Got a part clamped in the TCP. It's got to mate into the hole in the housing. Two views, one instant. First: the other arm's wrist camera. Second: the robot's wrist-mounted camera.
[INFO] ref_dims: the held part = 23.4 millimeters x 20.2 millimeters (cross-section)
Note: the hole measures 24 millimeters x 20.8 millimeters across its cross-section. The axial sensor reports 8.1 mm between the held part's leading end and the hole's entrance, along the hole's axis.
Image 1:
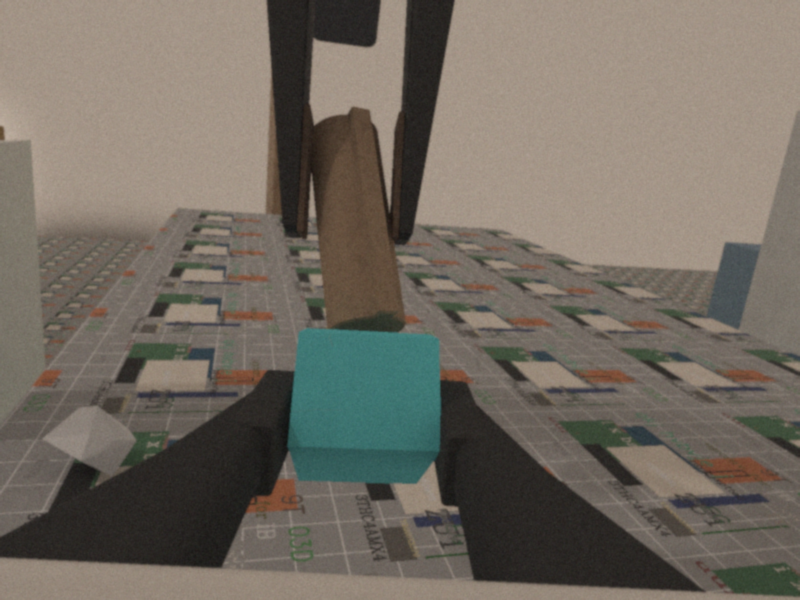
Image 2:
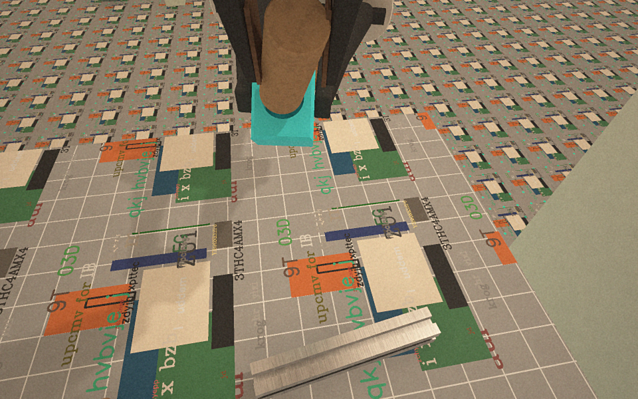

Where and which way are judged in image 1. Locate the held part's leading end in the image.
(367, 330)
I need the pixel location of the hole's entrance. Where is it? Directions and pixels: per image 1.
(366, 360)
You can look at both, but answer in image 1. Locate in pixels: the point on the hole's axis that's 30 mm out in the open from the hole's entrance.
(370, 256)
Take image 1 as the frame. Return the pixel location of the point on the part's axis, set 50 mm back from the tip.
(346, 163)
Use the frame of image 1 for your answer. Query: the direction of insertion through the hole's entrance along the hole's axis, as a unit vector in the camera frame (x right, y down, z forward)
[-0.01, 0.90, -0.44]
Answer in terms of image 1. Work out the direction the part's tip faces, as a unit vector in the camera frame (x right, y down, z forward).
[0.14, 0.94, -0.33]
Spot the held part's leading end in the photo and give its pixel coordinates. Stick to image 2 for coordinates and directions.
(281, 93)
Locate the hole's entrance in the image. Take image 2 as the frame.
(282, 97)
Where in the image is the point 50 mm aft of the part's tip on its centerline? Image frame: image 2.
(294, 38)
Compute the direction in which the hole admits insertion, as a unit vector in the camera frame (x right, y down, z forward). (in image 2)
[-0.03, -0.04, 1.00]
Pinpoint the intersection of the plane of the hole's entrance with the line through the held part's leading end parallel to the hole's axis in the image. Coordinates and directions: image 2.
(282, 97)
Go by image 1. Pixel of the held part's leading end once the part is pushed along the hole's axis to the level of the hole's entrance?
(366, 360)
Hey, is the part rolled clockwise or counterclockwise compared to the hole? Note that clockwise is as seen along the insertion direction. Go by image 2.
Counterclockwise
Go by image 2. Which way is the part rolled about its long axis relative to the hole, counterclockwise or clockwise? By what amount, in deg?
Counterclockwise, 20 degrees
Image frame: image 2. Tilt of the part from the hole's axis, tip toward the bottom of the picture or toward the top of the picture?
Down
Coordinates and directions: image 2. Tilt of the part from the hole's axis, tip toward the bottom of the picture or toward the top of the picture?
Down
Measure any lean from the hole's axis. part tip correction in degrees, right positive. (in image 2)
9
